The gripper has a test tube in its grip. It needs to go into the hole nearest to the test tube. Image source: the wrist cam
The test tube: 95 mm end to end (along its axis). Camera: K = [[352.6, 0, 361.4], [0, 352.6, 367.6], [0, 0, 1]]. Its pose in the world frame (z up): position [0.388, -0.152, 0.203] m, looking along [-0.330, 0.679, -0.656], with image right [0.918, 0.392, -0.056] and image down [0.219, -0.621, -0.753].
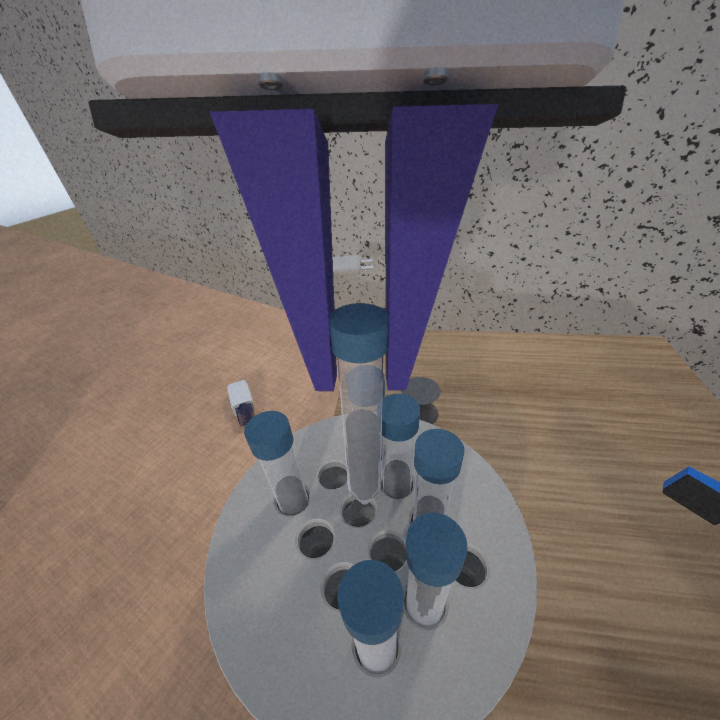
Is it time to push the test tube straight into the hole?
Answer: Not yet. Tilt the test tube's tail end 2 degrees left, pivoting on its tip. Shift the test tube 0.33 cm left. Then guide it straight in.
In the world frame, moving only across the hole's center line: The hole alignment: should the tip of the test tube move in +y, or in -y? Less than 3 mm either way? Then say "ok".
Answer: ok
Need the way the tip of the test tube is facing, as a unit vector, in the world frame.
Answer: [-0.02, -0.04, -1.00]
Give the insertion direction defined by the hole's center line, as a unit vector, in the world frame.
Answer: [0.00, 0.00, -1.00]
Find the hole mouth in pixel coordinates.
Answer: [358, 508]
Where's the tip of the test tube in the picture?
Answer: [364, 500]
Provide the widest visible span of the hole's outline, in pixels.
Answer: 34 px
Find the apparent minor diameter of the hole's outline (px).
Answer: 32 px
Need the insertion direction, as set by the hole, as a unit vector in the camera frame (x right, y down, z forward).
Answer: [0.06, 0.75, 0.66]
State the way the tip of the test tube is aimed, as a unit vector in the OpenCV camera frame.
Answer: [0.02, 0.77, 0.64]
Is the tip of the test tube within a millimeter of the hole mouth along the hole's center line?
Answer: No
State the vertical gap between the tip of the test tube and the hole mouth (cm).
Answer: 0.61 cm
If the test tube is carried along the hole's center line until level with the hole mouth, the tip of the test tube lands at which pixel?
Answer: [365, 507]
